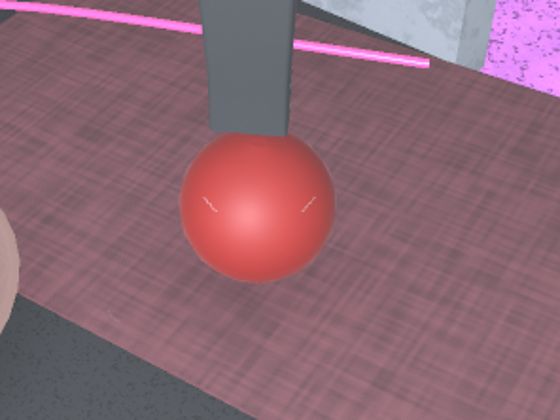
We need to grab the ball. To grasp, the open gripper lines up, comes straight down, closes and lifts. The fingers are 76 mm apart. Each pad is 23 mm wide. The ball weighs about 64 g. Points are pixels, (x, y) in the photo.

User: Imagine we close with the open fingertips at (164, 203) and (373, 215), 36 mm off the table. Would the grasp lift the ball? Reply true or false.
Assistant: true
